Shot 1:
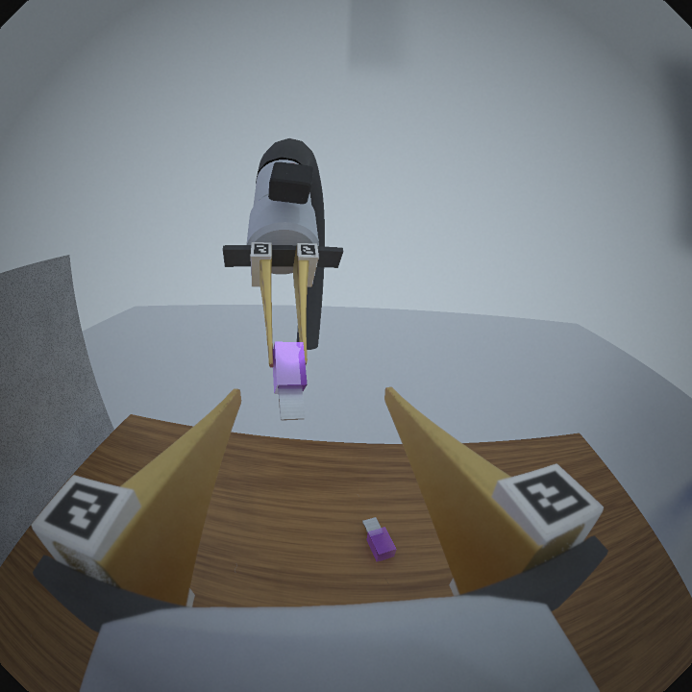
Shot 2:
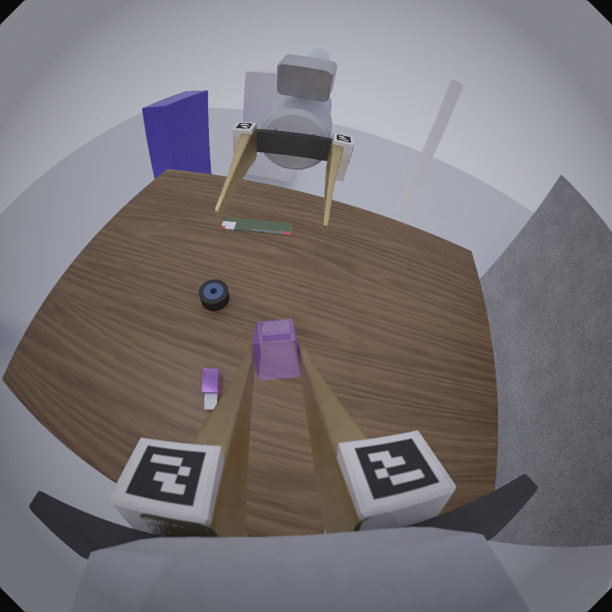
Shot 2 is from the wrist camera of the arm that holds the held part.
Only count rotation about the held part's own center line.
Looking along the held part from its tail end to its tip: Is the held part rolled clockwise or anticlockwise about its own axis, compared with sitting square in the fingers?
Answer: anticlockwise
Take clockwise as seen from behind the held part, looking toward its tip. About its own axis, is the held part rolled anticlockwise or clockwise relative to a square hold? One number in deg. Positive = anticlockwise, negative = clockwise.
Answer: 5
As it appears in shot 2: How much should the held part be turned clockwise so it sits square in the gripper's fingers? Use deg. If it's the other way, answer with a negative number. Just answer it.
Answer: 5
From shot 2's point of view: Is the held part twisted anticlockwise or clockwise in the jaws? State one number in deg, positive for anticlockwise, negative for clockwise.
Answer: 5
